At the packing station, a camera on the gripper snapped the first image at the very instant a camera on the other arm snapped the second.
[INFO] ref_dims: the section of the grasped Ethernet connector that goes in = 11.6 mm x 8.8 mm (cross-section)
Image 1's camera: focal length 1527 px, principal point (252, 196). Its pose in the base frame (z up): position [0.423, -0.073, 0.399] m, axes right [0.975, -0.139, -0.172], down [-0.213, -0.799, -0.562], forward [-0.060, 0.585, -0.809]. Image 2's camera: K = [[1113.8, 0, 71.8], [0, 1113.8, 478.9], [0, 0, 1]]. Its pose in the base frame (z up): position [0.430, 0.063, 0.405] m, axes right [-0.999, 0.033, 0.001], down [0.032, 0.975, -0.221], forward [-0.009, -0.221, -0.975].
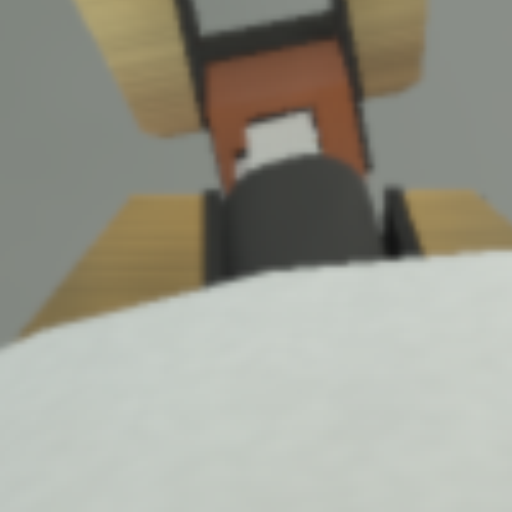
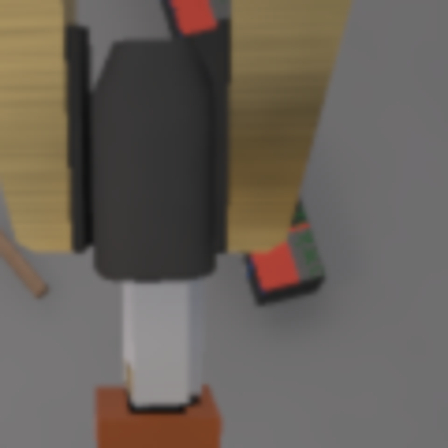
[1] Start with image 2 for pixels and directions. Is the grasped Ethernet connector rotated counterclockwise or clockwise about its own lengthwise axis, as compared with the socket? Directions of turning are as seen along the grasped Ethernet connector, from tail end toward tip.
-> counterclockwise
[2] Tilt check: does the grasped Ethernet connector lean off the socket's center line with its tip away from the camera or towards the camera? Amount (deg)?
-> 0°
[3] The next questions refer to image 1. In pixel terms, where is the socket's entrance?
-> (291, 164)
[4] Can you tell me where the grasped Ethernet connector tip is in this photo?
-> (291, 169)
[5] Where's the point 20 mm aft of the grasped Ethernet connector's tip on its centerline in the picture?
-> (302, 246)
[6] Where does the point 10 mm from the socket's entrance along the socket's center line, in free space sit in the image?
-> (296, 200)
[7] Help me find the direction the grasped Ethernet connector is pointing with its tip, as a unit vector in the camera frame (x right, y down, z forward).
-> [-0.03, -0.37, 0.93]
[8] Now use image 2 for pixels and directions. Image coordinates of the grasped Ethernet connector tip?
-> (155, 392)
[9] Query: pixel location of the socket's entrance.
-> (154, 400)
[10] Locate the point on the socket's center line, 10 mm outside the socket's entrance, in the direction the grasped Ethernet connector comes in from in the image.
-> (154, 322)
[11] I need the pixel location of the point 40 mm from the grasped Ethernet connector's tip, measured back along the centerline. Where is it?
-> (153, 50)
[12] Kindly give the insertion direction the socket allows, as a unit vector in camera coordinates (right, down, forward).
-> [0.03, 0.94, 0.34]
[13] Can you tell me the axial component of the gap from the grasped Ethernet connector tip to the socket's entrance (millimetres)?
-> 1 mm
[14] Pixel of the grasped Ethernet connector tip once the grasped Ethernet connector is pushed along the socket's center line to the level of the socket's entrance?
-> (155, 400)
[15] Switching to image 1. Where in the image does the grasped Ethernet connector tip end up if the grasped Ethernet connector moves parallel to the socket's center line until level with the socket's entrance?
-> (291, 165)
